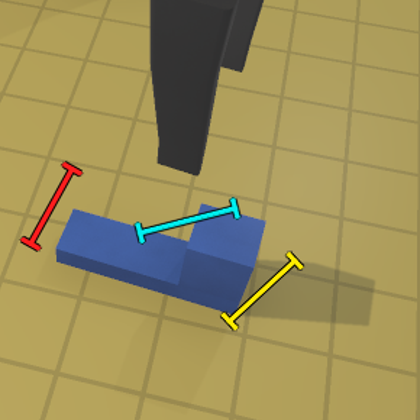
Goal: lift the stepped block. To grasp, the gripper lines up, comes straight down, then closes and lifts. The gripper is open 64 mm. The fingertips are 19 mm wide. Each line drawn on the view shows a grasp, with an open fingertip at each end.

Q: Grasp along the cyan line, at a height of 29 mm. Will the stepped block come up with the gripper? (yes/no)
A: no
